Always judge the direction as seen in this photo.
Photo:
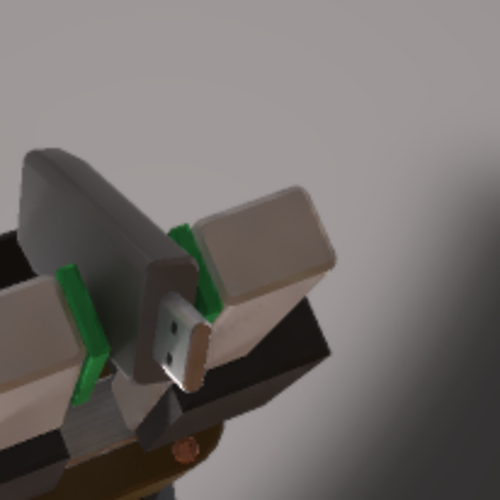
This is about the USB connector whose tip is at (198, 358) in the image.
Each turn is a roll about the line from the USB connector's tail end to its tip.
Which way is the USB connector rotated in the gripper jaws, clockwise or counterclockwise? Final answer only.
Clockwise
